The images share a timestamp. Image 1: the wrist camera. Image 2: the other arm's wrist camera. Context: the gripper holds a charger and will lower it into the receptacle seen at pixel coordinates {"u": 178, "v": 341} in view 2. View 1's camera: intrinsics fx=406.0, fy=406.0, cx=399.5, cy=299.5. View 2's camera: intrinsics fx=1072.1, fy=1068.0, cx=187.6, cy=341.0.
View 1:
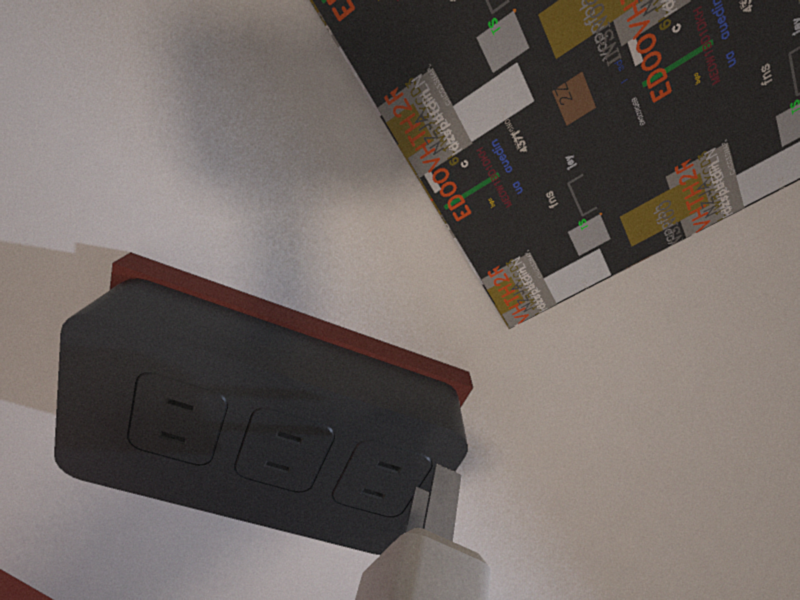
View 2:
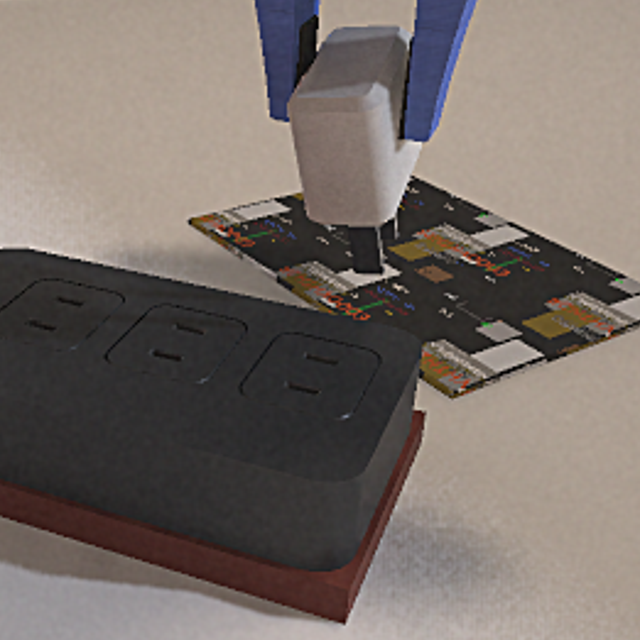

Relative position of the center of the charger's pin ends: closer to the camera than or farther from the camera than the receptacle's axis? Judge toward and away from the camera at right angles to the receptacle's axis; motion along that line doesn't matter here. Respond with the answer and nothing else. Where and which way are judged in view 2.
farther
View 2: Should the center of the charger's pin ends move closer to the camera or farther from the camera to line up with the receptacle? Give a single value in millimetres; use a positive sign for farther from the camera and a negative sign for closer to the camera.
-13.5
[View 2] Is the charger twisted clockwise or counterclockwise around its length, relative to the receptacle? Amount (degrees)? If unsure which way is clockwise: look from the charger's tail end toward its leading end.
counterclockwise, 0.9 degrees
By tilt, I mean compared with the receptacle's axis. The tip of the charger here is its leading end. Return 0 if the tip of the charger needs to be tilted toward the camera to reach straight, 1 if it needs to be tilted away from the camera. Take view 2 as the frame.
0
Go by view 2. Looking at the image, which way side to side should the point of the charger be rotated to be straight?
Left
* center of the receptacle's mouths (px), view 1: (283, 452)
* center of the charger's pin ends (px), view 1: (437, 481)
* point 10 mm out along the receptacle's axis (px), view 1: (273, 482)
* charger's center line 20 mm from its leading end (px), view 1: (420, 572)
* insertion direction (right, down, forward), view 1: [0.00, -0.45, 0.89]
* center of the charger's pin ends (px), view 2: (376, 255)
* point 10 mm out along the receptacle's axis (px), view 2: (178, 301)
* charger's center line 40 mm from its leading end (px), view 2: (353, 91)
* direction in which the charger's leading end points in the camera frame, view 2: [0.22, 0.75, 0.63]
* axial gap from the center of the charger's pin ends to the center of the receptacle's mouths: 17.3 mm
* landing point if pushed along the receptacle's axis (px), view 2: (368, 325)
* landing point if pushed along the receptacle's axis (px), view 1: (431, 428)
